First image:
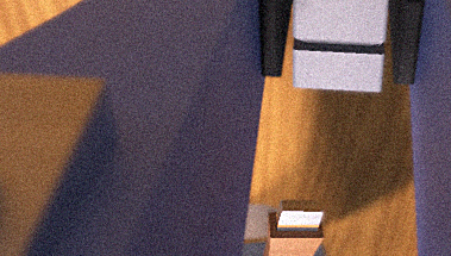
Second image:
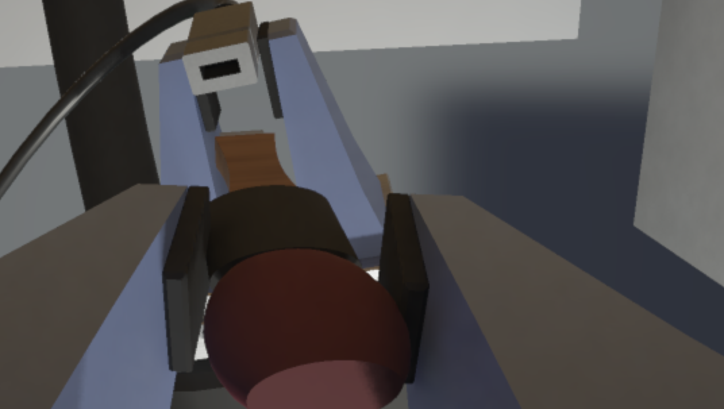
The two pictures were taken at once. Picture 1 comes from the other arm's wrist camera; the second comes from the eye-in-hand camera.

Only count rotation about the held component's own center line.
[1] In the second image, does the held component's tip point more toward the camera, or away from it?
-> Away
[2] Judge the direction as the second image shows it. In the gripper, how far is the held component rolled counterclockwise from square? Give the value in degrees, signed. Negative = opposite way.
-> +2
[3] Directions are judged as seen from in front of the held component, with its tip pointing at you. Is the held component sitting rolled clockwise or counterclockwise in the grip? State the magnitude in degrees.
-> Clockwise, 2 degrees
